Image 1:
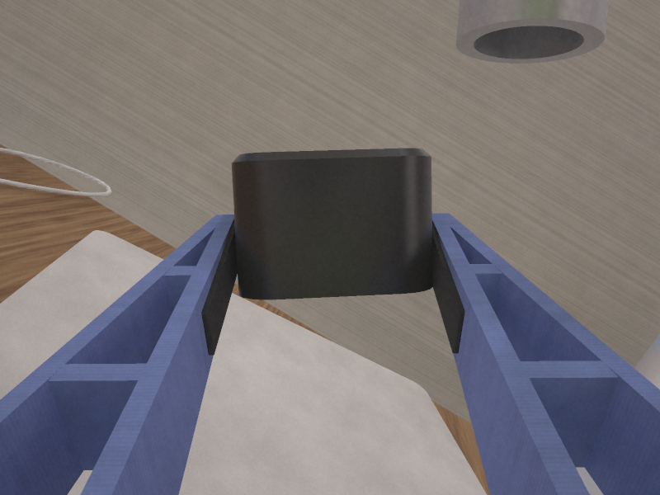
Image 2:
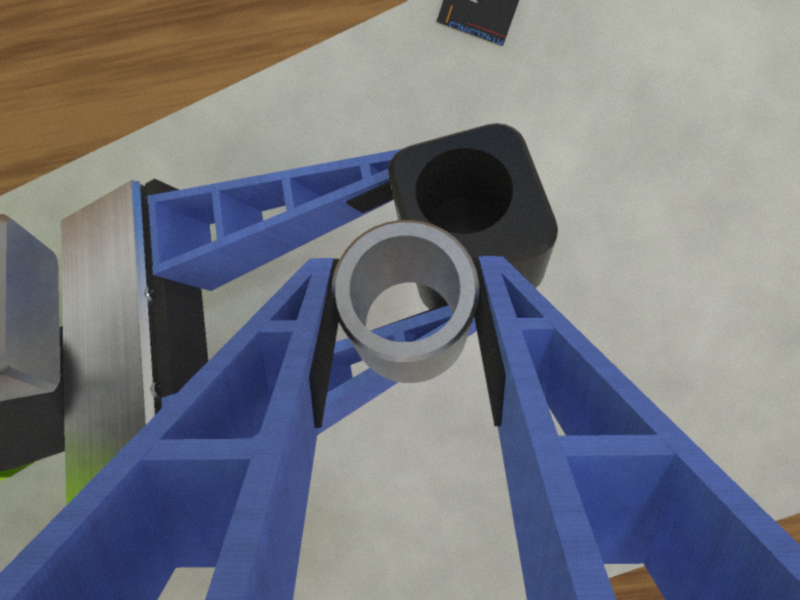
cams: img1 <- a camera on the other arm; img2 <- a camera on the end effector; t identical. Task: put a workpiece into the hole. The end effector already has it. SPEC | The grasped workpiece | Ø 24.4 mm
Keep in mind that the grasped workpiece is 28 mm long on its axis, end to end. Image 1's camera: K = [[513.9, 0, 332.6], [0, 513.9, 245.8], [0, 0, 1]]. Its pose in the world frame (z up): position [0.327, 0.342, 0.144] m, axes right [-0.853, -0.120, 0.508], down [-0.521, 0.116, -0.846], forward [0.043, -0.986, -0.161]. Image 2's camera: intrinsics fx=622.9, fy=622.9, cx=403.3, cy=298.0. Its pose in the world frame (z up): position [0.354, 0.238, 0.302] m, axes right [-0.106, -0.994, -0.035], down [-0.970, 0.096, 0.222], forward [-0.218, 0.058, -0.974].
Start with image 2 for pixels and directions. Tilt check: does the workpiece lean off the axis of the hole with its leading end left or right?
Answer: left
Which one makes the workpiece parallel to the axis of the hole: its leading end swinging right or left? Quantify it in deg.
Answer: right, 2.5°
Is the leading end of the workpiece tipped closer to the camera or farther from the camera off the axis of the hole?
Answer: farther
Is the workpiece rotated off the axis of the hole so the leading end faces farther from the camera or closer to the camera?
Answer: farther
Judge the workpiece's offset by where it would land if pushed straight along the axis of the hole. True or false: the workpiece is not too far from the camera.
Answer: True
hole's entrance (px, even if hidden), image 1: [319, 155]
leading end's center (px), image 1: [526, 44]
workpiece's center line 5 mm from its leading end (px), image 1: [529, 14]
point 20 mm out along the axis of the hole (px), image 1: [316, 61]
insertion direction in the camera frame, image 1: [0.03, 0.99, 0.11]
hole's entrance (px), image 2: [463, 189]
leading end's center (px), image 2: [409, 324]
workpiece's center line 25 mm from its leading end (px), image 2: [405, 293]
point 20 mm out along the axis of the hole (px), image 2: [464, 145]
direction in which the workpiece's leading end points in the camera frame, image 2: [0.04, 0.25, 0.97]
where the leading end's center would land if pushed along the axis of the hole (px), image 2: [415, 346]
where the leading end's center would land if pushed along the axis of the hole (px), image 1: [525, 141]
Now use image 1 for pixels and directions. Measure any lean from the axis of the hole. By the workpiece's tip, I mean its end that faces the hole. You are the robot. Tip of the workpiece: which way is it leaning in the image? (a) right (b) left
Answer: b
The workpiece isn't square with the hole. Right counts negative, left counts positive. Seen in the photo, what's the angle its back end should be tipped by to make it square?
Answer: 5.2°
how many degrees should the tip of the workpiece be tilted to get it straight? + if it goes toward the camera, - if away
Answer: -2.6°
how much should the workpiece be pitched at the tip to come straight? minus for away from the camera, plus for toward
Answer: -2.6°
